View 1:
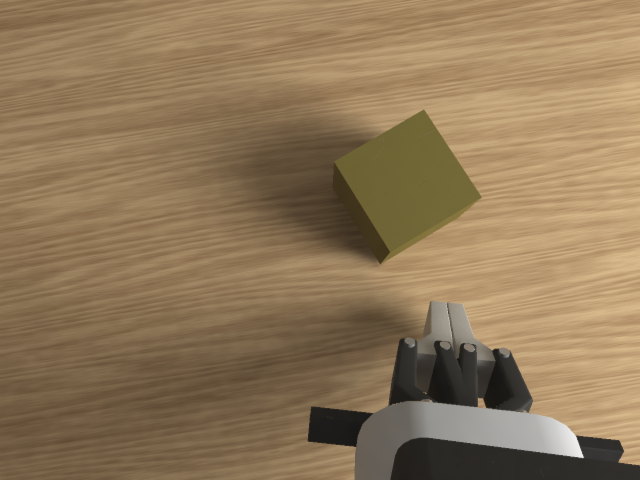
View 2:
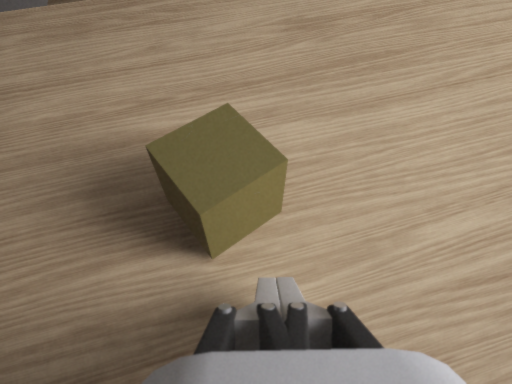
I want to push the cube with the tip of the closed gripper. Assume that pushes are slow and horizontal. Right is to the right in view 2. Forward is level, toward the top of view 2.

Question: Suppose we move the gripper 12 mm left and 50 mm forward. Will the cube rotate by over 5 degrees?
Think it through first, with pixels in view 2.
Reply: The push goes from (275, 301) to (250, 207).
In view 2, it goes mostly up.
The center of mass is at (220, 181). Projected to the push's height, it's at (221, 192).
The push's line passes right of the center of mass.
Pushing up, right of the center of mass, turns it counterclockwise.
Answer: Yes

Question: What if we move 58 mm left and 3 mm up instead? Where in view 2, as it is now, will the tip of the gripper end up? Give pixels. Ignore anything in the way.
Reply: (145, 299)

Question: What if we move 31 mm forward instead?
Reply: (273, 239)
